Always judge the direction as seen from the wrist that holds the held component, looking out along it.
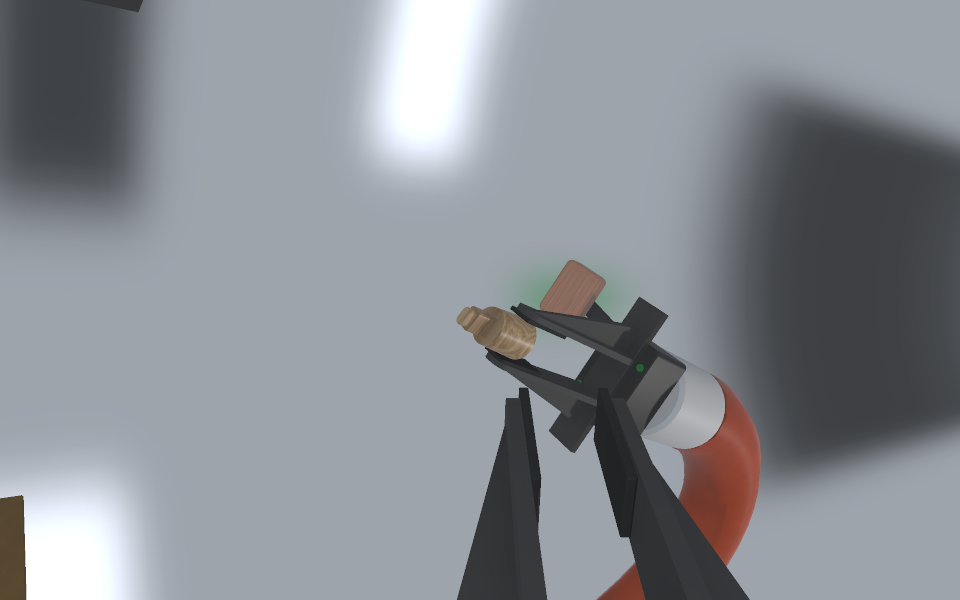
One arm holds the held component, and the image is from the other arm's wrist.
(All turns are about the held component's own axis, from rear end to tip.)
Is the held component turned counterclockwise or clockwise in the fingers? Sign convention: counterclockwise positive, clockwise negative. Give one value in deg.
6
